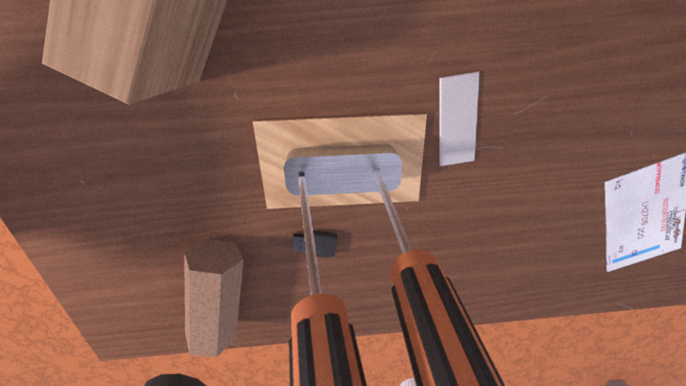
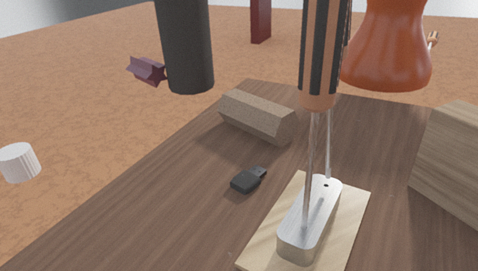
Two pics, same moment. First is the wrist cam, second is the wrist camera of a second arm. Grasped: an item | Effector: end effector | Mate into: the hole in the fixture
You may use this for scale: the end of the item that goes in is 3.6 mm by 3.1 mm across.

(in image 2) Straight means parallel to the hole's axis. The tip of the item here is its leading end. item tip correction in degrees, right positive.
-5
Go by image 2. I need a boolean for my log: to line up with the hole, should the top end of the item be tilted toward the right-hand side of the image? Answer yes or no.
yes
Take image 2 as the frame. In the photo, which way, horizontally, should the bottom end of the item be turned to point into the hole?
Left
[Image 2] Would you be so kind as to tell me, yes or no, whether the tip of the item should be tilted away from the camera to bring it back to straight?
No
